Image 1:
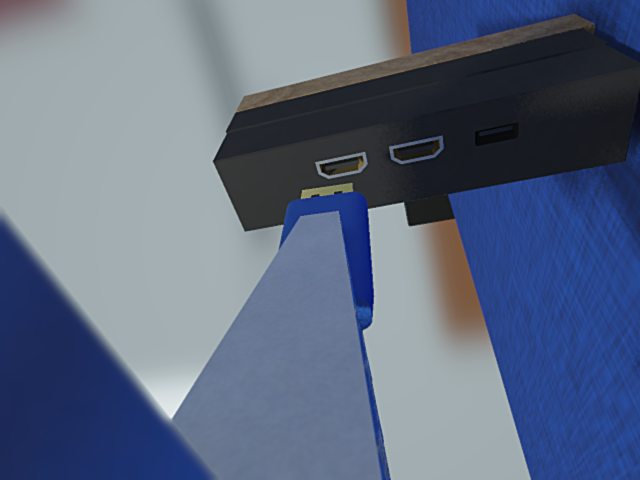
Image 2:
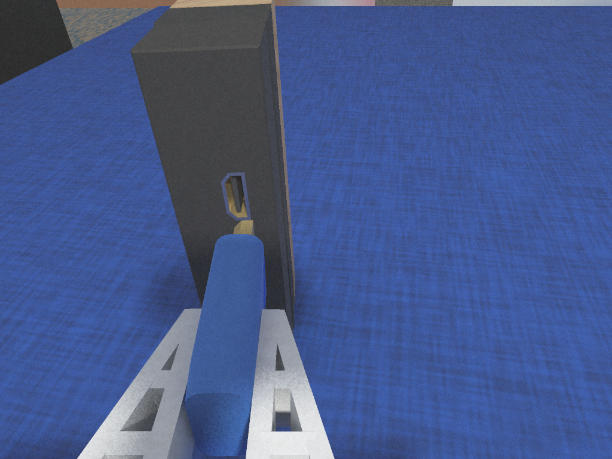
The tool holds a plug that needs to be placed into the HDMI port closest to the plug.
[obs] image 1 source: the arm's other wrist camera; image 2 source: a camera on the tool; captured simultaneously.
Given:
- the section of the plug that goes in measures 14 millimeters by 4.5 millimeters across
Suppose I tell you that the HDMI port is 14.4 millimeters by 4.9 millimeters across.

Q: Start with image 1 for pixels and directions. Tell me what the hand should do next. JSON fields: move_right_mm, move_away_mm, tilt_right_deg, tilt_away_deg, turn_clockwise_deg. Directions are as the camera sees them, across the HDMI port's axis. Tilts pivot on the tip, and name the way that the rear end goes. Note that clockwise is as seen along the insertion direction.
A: {"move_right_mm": 3.8, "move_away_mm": 4.5, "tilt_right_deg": 0, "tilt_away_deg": 1, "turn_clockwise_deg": -3}
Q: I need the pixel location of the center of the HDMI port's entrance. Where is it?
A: (342, 166)
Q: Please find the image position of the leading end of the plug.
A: (328, 193)
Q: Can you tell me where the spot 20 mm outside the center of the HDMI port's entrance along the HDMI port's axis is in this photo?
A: (341, 199)
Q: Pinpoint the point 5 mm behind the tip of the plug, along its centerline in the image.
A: (328, 202)
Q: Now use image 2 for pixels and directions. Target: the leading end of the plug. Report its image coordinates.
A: (245, 243)
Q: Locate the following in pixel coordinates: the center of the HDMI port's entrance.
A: (235, 197)
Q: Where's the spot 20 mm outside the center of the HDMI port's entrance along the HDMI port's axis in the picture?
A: (226, 242)
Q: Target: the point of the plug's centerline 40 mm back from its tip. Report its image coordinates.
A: (226, 394)
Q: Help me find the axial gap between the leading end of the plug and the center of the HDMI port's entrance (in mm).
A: 23.7 mm
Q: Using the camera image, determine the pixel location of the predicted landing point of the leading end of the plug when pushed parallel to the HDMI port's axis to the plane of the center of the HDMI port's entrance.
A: (253, 189)
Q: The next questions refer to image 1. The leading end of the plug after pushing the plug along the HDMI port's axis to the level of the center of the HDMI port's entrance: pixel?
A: (330, 153)
